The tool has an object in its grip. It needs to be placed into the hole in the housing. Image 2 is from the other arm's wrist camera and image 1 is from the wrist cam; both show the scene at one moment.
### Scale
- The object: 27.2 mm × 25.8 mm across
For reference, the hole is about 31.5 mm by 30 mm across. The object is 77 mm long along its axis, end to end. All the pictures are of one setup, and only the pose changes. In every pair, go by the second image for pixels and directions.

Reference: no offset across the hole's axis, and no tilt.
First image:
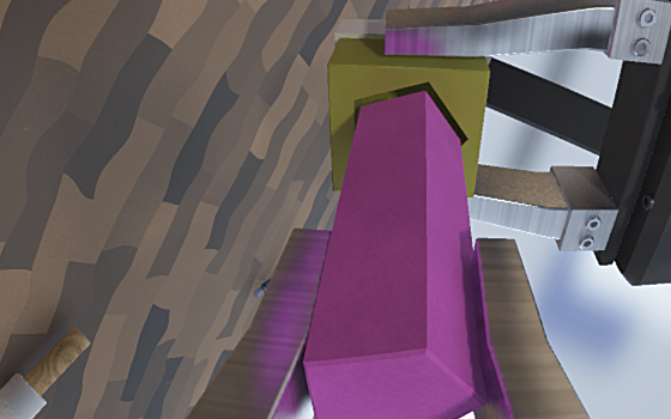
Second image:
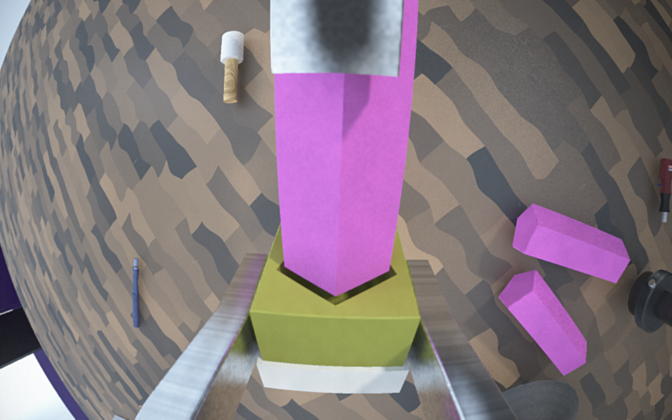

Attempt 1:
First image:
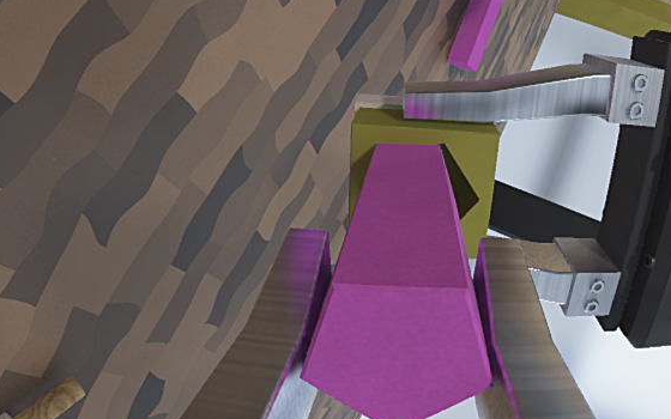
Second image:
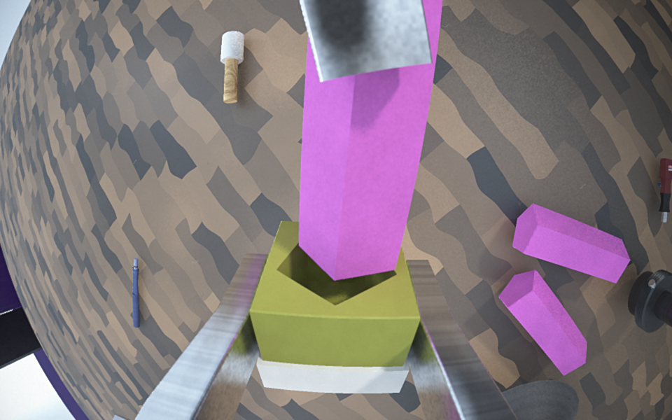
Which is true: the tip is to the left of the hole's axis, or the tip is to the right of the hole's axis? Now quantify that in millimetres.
3.3 mm right
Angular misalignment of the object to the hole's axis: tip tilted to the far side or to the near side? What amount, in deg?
0 degrees
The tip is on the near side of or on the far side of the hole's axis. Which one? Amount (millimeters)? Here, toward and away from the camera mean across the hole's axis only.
4.1 mm to the far side
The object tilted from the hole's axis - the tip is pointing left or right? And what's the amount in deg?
3 degrees left
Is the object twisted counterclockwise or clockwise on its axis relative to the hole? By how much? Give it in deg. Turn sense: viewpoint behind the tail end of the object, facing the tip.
16 degrees clockwise
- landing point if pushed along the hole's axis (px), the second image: [349, 252]
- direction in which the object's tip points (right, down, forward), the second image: [-0.08, 0.88, 0.47]

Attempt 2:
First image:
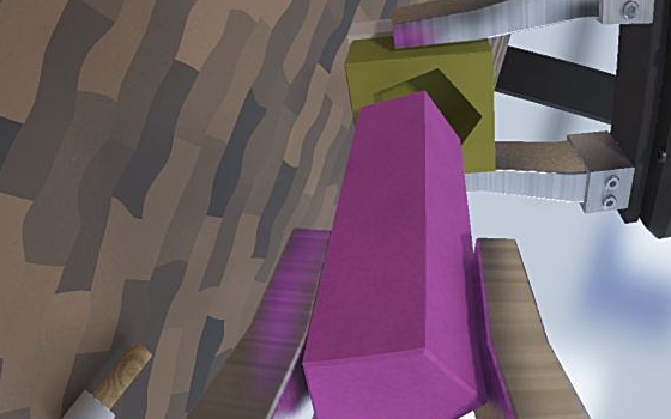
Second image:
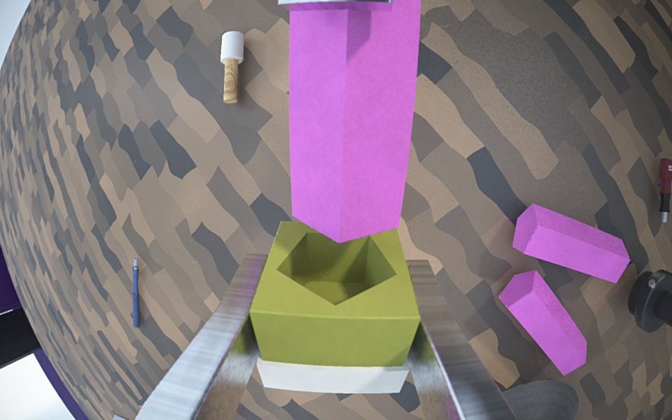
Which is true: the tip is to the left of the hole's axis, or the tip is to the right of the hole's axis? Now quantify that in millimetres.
2.0 mm right
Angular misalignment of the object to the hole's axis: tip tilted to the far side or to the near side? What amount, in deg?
1 degree to the near side
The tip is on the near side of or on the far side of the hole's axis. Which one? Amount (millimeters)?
5.0 mm to the far side
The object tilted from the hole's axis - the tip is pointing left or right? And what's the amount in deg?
0 degrees
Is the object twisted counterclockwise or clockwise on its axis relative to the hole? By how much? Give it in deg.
7 degrees clockwise
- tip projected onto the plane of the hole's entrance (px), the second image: [344, 250]
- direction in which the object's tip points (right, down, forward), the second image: [-0.03, 0.88, 0.47]

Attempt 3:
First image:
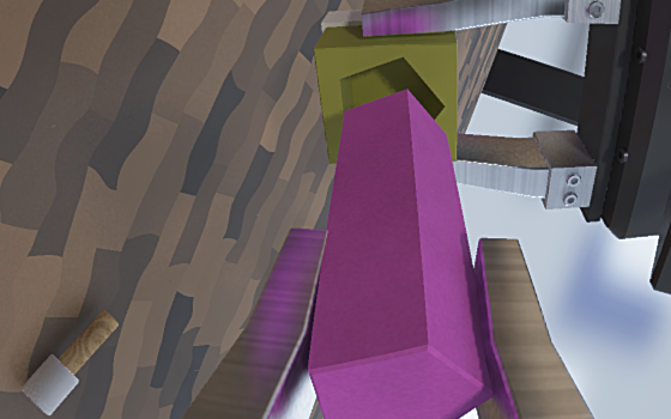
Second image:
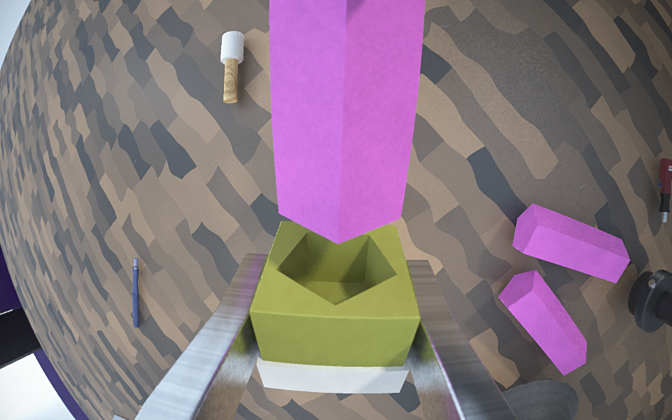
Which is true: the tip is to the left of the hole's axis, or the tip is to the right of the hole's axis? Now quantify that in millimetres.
0.2 mm right
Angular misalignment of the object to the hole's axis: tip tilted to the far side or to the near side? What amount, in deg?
4 degrees to the far side
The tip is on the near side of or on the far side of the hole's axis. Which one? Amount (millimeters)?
2.0 mm to the near side
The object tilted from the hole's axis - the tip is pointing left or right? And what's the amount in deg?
0 degrees
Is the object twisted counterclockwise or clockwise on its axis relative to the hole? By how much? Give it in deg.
0 degrees
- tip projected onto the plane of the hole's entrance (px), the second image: [337, 265]
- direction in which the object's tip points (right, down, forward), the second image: [-0.03, 0.85, 0.53]
